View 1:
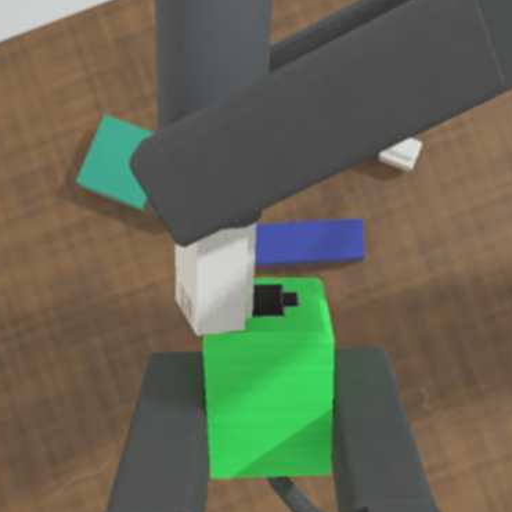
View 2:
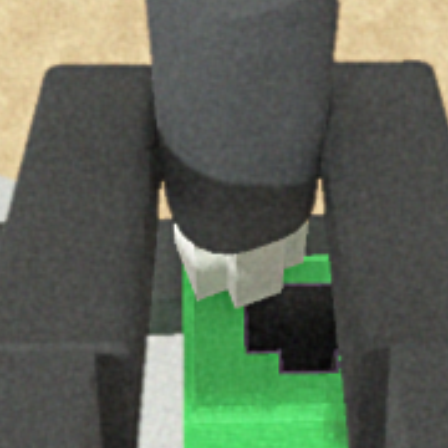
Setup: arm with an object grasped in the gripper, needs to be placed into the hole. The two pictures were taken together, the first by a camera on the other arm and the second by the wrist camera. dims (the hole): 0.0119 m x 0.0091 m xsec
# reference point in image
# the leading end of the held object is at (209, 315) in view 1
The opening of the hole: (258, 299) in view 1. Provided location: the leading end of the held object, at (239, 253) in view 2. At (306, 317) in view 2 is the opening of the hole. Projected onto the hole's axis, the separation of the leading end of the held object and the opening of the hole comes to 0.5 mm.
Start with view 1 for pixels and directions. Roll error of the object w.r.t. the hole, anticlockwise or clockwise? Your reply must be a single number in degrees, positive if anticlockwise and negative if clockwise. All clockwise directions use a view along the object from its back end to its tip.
19

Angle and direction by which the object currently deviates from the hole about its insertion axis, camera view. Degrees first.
19° counterclockwise

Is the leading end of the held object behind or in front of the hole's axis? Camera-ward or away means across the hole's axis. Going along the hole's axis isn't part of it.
In front

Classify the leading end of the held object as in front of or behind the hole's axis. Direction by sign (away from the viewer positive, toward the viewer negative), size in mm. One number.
-6.2

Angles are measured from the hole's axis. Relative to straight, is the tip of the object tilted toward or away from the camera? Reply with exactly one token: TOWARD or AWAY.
AWAY

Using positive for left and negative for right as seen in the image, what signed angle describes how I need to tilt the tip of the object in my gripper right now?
-4°

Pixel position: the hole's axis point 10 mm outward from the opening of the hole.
(257, 236)

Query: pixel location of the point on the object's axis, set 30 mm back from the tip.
(211, 95)

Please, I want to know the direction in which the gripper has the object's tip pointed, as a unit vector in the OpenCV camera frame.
[-0.08, 0.88, 0.46]

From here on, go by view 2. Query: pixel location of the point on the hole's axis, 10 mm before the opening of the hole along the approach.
(313, 273)

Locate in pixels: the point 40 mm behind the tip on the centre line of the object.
(242, 48)

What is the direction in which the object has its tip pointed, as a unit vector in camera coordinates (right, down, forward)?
[-0.04, 0.54, 0.84]

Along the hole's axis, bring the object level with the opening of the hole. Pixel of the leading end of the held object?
(239, 256)

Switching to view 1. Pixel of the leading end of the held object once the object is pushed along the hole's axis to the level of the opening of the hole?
(209, 318)

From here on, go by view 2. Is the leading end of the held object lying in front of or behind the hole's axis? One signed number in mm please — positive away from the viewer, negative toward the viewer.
6.0

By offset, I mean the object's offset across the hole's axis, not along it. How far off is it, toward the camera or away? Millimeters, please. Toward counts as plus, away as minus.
-6.0 mm

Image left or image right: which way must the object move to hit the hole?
Image right

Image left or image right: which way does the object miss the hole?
Image left

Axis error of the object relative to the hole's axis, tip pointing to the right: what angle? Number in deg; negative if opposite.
1
